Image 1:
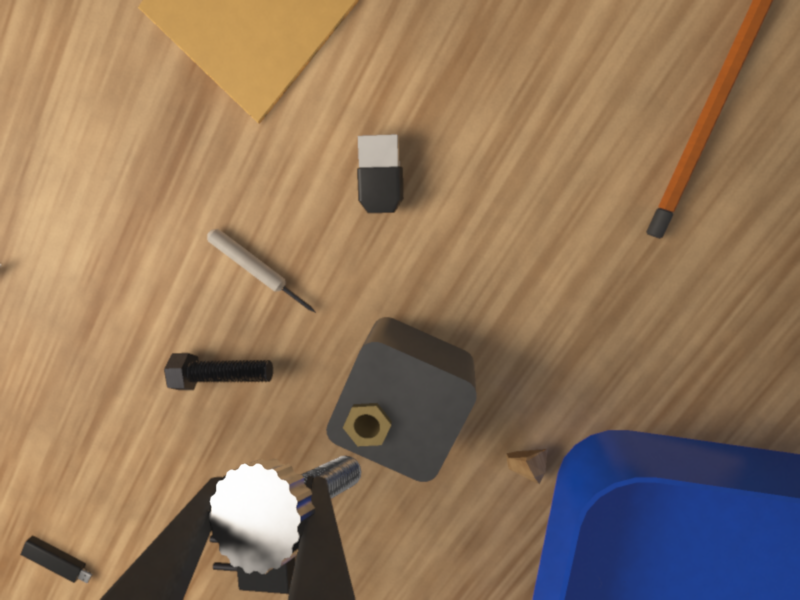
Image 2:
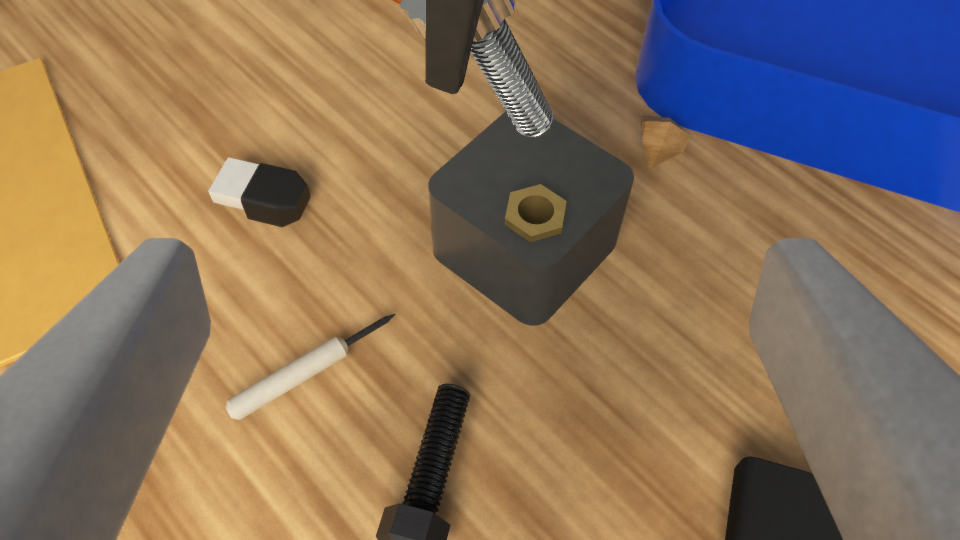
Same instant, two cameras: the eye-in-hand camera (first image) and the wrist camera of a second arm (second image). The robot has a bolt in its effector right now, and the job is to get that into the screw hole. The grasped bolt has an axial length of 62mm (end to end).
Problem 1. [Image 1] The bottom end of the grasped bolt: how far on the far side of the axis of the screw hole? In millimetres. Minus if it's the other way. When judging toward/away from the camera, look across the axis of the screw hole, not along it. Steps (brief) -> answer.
Image 1: tip at [347, 471], screw hole at [366, 426]
Image 2: tip at [535, 121], screw hole at [535, 209]
Let g be the gap along the axis, d the offset away from image 1's camera, and s the offset to the right in image 1
s ≈ -1.3 mm
In image 1 it looks 17.9 mm out along the axis: 0.49 g + 0.87 d = 17.9
In image 2 it looks 25.9 mm out along the axis: 0.6 g - 0.38 d + 0.7 s = 25.9
Solving: g = 42.5 mm, d = -3.4 mm
Answer: -3.4
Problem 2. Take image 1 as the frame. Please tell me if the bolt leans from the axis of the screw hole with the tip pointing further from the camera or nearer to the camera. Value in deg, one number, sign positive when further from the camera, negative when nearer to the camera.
14
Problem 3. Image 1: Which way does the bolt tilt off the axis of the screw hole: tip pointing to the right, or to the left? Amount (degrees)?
19° right
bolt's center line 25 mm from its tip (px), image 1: [316, 486]
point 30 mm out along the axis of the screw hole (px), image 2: [542, 151]
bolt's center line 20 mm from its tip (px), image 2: [512, 81]
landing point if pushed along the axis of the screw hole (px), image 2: [526, 207]
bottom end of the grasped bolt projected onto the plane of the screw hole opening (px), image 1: [366, 419]
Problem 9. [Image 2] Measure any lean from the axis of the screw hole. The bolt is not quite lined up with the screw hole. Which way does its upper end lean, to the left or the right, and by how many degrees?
To the left, 21°
